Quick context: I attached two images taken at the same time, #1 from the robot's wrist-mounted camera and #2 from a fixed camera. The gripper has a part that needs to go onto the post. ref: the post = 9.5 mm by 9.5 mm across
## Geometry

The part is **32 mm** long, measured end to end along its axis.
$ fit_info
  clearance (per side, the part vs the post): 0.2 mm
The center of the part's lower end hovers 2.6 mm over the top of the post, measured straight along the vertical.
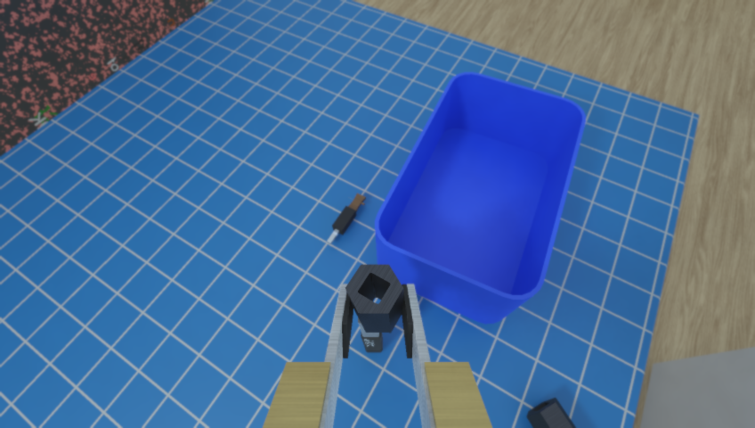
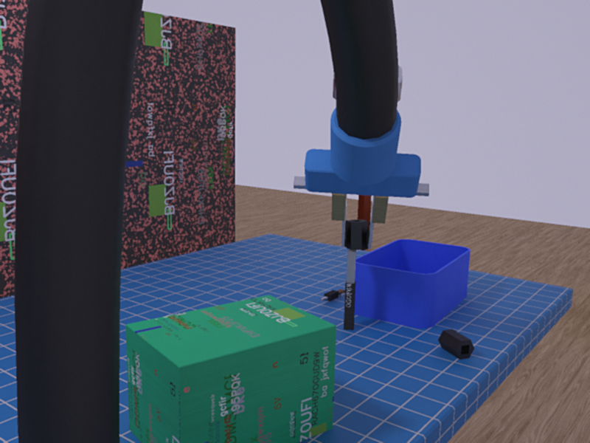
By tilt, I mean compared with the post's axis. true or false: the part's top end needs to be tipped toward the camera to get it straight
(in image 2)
true

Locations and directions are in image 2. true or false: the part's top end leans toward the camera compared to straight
false

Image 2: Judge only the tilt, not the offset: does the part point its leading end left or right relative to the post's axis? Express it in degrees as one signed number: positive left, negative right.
-2

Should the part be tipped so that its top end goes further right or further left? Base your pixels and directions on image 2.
right

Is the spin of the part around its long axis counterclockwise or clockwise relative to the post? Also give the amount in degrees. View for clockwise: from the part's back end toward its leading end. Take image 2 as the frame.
Clockwise, 31°

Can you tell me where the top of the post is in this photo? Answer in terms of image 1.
[368, 313]

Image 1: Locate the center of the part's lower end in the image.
[379, 310]

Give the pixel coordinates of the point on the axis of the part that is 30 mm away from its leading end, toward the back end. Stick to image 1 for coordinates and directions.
[374, 289]

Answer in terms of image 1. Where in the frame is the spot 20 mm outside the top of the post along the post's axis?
[365, 302]

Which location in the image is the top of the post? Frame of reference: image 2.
[351, 250]

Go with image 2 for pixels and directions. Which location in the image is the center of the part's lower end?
[356, 248]

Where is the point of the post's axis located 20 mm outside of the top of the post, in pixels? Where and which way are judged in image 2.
[352, 233]

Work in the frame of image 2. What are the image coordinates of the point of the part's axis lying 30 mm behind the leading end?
[356, 222]

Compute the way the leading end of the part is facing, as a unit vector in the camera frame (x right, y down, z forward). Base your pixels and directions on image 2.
[0.01, 0.99, 0.13]

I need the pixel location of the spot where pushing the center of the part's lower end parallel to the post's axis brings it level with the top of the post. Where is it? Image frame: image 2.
[356, 250]

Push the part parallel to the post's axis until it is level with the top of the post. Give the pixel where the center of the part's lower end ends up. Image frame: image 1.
[379, 312]

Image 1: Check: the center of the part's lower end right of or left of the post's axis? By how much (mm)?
Right, 5 mm
